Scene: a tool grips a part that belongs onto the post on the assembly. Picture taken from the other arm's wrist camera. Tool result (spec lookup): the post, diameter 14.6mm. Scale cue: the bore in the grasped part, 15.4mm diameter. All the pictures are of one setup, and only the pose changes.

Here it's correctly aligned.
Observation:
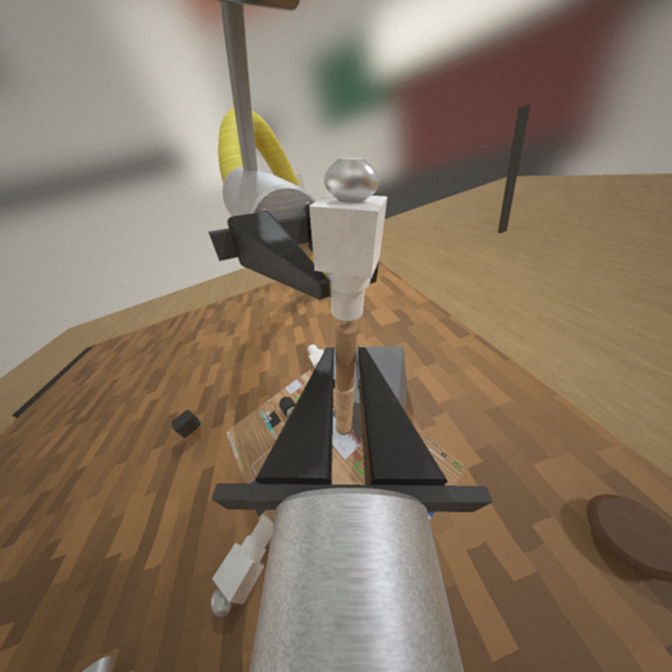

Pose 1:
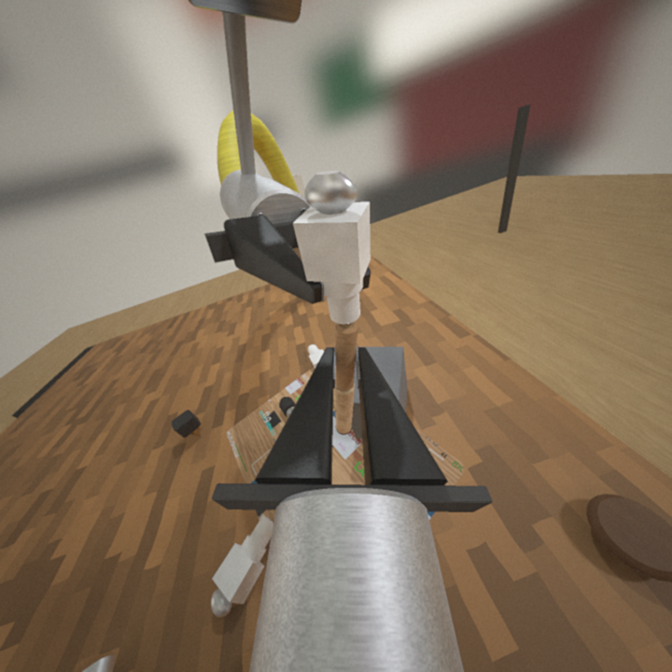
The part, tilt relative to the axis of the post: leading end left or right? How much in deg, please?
right, 6°

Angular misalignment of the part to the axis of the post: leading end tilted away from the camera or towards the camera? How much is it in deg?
away, 3°

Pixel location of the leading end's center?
[345, 314]

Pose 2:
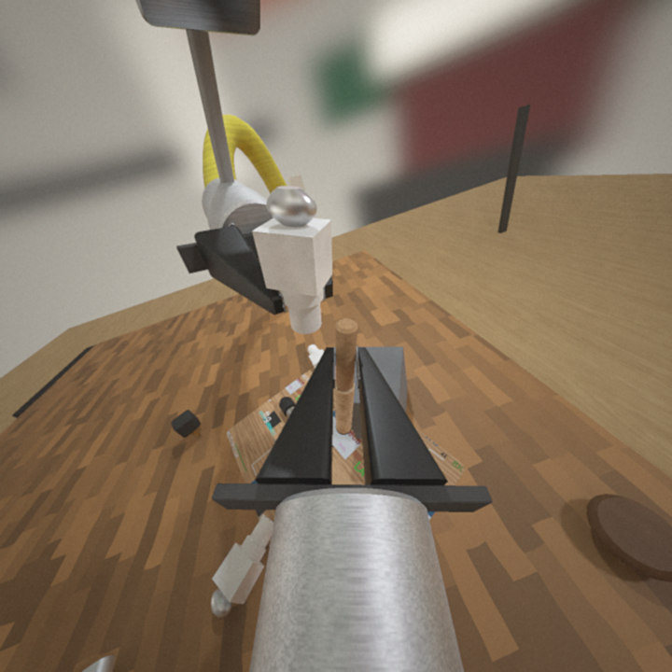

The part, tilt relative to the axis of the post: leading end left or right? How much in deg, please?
0°

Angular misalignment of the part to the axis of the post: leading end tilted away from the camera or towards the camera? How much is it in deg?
0°

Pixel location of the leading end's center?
[306, 324]
